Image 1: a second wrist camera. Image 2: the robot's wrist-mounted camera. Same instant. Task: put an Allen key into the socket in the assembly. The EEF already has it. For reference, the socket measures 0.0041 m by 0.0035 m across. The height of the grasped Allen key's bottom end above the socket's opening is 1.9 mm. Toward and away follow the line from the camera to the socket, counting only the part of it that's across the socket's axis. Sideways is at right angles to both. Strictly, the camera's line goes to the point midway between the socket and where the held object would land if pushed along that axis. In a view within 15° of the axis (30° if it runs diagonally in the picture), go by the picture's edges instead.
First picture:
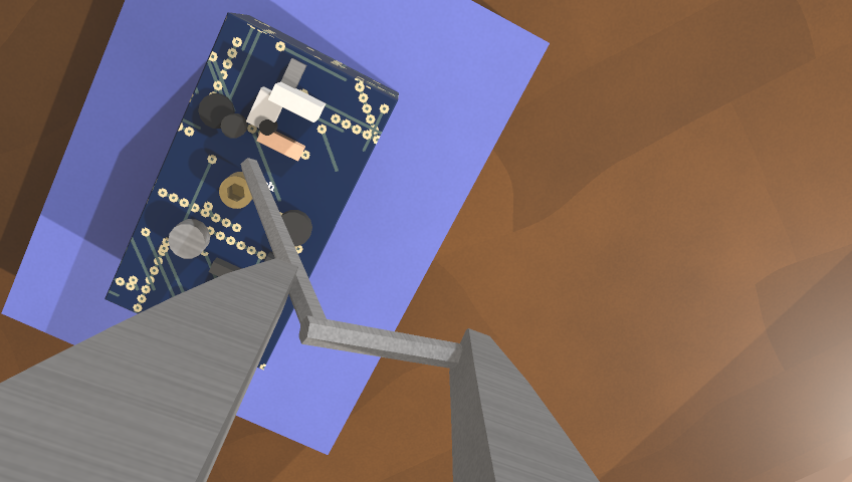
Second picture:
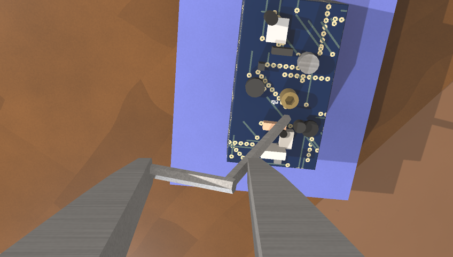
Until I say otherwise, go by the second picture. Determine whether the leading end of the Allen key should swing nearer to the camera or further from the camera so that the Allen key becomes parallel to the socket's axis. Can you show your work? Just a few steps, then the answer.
Leading end at (286, 118)
50 mm back along its center line: (245, 164)
If it were straight, that would be at (310, 181)
The difference has a component of 33.4 px nearer to the camera
At about 3.17 px/mm, that's 33.4 / 3.17 = 10.5 mm
Its rear end leans asin(10.5 / 50) = 12° that way, so its leading end points further from the camera
=> Nearer
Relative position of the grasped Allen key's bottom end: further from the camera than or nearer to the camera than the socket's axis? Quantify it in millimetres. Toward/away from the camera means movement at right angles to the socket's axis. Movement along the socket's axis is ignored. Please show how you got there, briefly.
The second picture: leading end at (286, 118), socket at (289, 100)
The first picture: leading end at (249, 165), socket at (235, 192)
Let g be the gap along the axis, d the offset away from the second picture's camera, and s the offset to the right in the second picture
s ≈ -3.9 mm
In the second picture it looks 5.9 mm out along the axis: 0.34 g + 0.94 d + 0.03 s = 5.9
In the first picture it looks -5.8 mm out along the axis: 0.29 g - 0.6 d + 0.75 s = -5.8
Solving: g = 1.9 mm, d = 5.7 mm
=> 5.7 mm further
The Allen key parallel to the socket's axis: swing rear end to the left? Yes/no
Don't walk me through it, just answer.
No
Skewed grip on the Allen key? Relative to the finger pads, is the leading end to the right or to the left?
Right
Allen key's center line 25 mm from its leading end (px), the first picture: (269, 214)
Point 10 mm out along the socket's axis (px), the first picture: (224, 202)
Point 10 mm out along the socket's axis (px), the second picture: (293, 108)
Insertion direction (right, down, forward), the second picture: [0.01, -0.37, 0.93]
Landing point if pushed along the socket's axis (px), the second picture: (286, 117)
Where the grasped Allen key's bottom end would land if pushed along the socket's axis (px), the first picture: (251, 164)
